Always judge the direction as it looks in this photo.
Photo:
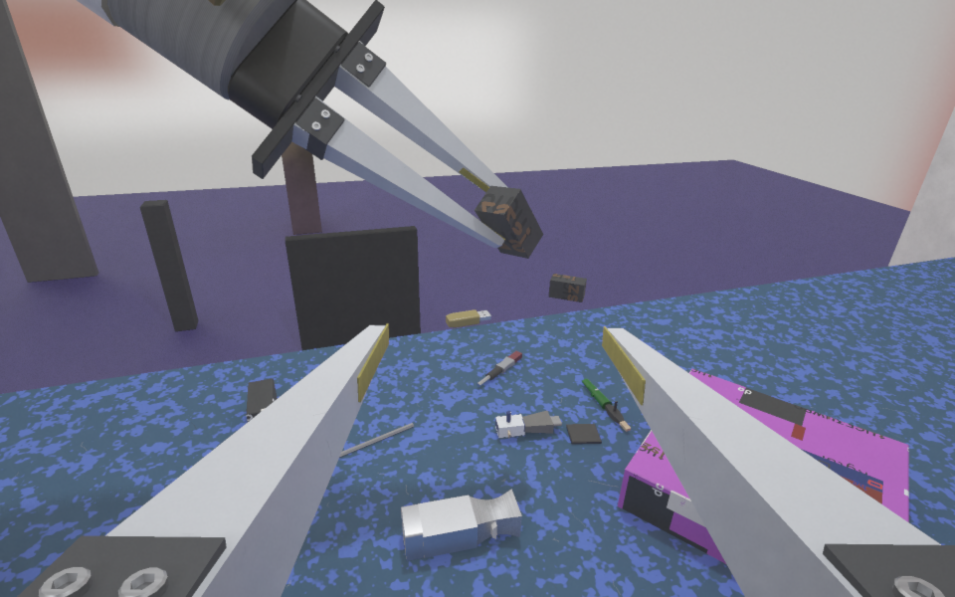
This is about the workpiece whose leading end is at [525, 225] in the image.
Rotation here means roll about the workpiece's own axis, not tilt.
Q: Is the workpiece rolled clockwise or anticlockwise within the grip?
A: clockwise
